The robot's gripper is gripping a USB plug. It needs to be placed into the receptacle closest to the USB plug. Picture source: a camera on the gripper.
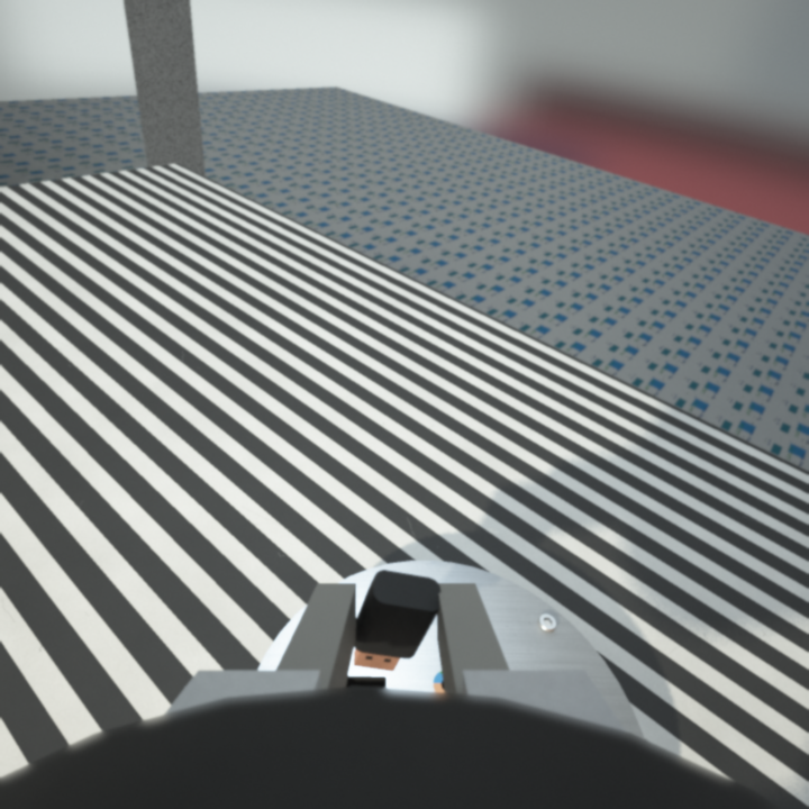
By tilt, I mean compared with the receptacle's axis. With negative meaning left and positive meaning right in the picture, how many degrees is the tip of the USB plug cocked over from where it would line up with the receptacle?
-8°
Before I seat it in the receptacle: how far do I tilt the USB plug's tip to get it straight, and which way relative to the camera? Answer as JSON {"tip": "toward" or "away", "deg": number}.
{"tip": "away", "deg": 2}
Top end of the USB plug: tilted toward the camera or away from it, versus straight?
Away
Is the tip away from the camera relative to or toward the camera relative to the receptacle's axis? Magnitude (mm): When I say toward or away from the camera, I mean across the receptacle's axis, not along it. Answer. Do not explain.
0.5 mm toward
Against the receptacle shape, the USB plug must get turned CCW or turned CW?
CCW
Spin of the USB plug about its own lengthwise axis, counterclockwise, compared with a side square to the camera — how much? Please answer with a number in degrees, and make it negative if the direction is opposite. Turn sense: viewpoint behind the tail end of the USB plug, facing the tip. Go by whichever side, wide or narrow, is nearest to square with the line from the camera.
22
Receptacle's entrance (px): [366, 684]
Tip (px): [373, 661]
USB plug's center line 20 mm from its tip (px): [391, 623]
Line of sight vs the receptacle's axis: 25 degrees
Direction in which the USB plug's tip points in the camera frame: [-0.27, 0.77, 0.58]
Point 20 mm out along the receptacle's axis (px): [372, 651]
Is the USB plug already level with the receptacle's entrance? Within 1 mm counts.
No
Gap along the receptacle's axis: 15.5 mm
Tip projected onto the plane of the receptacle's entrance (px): [368, 686]
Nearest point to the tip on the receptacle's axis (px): [370, 659]
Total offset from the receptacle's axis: 1.1 mm
